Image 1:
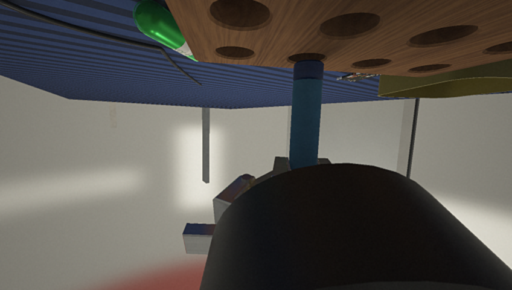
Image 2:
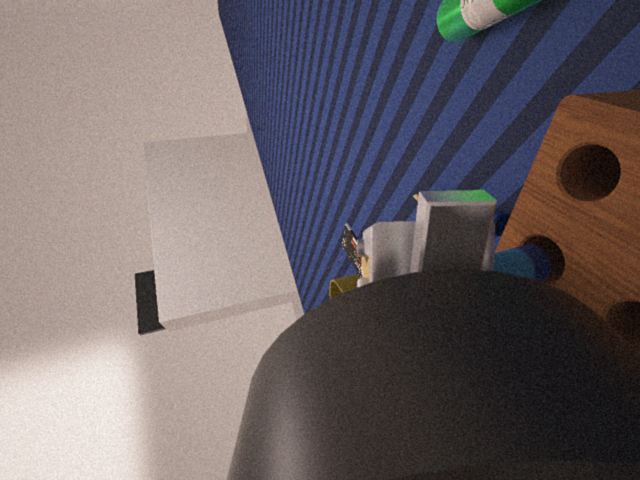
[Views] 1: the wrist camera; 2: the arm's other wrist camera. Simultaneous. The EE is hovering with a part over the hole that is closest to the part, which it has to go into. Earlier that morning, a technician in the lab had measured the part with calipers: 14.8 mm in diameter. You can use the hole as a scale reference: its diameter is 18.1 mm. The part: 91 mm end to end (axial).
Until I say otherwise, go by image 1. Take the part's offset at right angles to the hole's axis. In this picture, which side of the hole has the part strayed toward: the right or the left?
It has strayed toward the right.
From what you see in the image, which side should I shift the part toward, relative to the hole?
The left
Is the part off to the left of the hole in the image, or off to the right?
It's off to the right.
